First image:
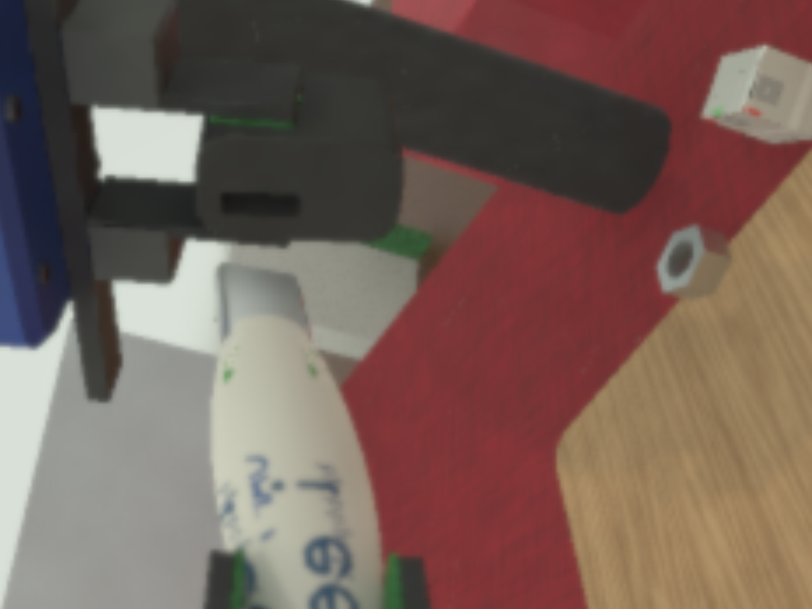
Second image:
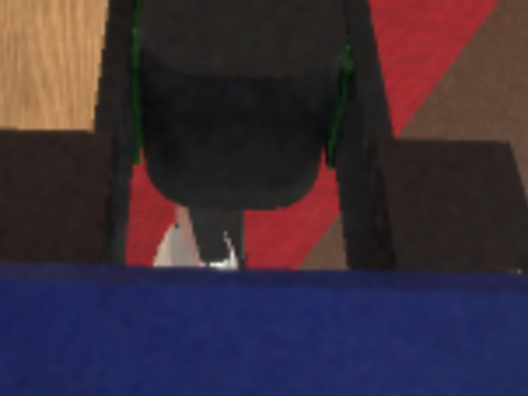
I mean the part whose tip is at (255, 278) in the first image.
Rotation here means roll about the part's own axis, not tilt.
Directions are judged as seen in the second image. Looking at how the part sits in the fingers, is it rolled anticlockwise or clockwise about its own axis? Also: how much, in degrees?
16° anticlockwise
